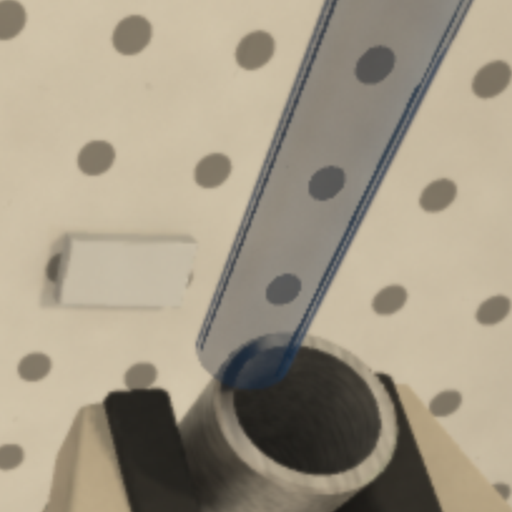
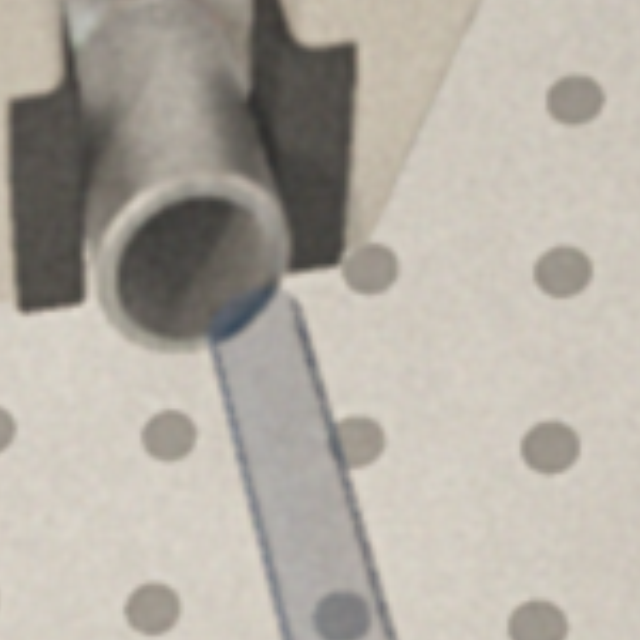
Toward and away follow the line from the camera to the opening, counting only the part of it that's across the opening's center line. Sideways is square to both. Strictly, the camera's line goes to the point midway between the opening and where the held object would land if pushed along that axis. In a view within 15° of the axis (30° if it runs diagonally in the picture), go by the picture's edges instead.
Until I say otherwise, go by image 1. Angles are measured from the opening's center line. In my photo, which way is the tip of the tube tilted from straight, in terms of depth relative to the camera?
Toward the camera
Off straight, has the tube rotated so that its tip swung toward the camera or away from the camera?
Toward the camera
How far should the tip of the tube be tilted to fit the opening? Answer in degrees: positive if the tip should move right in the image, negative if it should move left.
-9°
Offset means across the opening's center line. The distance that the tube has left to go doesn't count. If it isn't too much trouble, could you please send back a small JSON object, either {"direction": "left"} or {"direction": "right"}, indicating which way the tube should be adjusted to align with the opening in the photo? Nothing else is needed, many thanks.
{"direction": "right"}
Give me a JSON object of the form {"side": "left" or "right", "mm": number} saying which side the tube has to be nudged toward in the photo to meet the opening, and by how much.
{"side": "right", "mm": 6.7}
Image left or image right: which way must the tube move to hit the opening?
Image right
